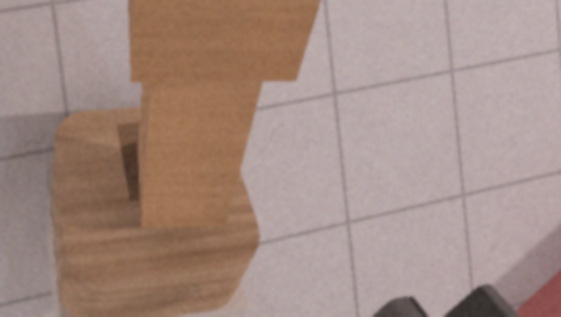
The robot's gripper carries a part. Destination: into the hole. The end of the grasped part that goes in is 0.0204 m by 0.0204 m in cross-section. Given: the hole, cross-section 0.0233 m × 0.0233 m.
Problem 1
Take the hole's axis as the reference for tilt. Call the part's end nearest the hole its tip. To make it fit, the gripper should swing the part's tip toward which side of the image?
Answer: Left
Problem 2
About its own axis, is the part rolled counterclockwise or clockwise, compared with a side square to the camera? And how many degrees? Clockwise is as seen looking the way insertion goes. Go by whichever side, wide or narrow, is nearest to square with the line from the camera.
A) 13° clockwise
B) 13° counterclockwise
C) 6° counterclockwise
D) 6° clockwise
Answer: B
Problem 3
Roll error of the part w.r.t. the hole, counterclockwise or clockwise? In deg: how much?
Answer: clockwise, 8°
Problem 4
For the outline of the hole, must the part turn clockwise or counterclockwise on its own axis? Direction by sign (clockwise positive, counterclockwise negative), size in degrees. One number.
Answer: -8
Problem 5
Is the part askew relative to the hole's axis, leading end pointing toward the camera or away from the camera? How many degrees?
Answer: away, 4°
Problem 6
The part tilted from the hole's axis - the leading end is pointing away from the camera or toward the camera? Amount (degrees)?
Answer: away, 4°
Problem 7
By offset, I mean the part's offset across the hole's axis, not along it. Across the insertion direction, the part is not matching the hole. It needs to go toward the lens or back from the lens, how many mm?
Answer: Back from the lens, 11.9 mm.
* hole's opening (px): (163, 157)
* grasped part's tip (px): (179, 186)
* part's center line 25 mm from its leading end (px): (187, 131)
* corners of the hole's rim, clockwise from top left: (115, 124), (193, 118), (215, 192), (130, 201)
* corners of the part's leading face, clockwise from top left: (138, 149), (215, 149), (225, 226), (141, 227)
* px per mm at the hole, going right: 3.7
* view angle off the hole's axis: 33°
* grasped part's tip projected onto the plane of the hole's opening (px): (174, 203)
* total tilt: 6°
